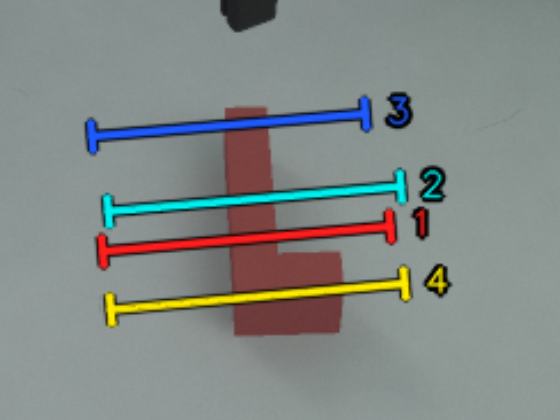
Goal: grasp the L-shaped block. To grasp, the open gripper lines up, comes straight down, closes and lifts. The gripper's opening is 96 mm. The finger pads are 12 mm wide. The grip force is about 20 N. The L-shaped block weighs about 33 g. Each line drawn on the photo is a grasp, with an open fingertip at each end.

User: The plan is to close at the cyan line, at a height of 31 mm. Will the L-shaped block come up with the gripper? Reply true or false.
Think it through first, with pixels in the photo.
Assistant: Open fingertips: (108, 211) and (400, 186)
Way in: clear.
Between the pads: nothing. They close 6 mm short of it.
Answer: false
